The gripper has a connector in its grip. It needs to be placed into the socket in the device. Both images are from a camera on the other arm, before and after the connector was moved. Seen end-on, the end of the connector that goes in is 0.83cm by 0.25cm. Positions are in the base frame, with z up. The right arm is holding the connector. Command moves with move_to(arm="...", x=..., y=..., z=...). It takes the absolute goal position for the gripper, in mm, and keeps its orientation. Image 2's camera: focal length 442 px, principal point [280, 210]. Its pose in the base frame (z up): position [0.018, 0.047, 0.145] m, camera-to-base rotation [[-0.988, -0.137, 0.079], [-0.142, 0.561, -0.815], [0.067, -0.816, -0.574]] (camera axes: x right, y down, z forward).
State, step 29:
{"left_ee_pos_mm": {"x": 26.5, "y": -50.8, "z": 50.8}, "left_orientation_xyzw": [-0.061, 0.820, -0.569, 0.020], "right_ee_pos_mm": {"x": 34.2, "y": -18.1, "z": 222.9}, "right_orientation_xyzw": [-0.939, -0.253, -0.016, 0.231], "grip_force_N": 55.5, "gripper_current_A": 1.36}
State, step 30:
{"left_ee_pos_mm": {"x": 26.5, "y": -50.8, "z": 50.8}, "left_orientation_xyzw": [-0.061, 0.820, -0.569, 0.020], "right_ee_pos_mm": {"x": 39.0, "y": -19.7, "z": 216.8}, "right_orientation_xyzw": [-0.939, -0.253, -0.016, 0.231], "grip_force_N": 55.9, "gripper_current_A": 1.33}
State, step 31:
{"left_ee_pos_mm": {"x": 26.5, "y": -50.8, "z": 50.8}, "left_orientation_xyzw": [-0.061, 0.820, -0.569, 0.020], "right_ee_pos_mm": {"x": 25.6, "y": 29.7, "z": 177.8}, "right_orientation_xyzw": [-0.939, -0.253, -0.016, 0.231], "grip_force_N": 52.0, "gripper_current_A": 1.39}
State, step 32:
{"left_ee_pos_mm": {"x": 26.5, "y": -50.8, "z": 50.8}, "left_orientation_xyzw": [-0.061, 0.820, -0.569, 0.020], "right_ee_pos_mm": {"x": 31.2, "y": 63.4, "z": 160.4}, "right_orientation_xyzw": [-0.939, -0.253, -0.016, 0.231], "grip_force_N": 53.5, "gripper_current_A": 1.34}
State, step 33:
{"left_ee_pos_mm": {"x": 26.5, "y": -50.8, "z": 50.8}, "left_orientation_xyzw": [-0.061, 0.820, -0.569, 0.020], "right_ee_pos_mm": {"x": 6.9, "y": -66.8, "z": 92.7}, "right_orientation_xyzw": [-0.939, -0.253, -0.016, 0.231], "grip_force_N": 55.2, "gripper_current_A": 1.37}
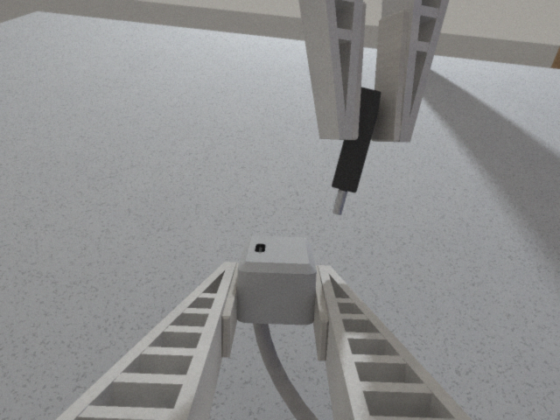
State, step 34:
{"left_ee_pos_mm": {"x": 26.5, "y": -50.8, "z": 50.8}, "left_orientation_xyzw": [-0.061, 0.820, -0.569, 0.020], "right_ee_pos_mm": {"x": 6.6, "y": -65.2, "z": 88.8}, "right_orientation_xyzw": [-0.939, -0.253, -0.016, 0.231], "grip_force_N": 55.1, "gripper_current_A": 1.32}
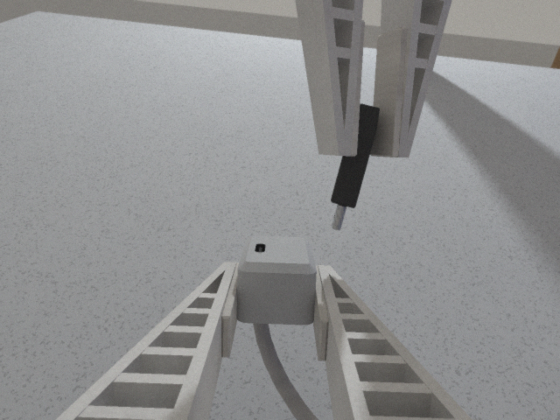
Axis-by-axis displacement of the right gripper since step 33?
{"x": -0.3, "y": 1.6, "z": -3.9}
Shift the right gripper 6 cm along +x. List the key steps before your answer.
Now at {"x": 6.6, "y": -65.2, "z": 88.8}
Move by {"x": 60.0, "y": 0.0, "z": 0.0}
x: 6.6 + 60.0 = 66.6
y: -65.2 + 0.0 = -65.2
z: 88.8 + 0.0 = 88.8
Final answer: move_to(arm="right", x=66.6, y=-65.2, z=88.8)
